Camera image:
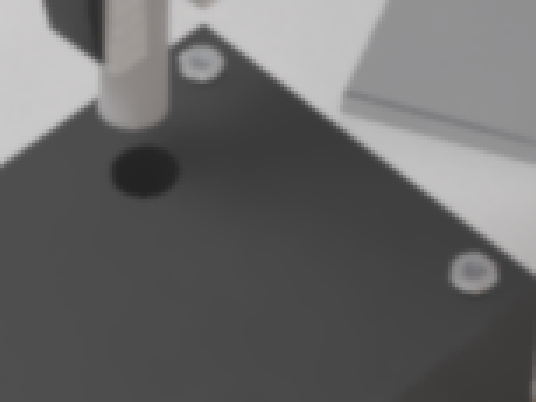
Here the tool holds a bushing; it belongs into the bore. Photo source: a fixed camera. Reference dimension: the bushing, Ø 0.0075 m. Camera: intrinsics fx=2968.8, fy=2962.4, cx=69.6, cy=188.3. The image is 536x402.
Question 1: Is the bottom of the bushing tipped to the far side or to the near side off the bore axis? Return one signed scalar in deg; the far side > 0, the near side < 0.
-11
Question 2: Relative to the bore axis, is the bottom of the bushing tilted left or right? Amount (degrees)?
3° left
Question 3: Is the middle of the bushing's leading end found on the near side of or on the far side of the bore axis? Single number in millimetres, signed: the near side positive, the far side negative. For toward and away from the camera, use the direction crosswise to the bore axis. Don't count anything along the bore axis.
-2
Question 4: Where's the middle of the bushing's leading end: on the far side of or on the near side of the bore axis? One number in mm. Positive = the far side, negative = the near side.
2
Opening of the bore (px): (144, 171)
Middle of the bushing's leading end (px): (133, 107)
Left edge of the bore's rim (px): (109, 173)
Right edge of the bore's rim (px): (179, 169)
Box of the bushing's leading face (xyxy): [98, 86, 167, 128]
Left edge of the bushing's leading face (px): (98, 107)
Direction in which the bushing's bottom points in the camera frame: [0.00, 0.78, 0.63]
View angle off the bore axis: 40°
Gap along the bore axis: 8 mm
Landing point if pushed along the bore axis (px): (135, 156)
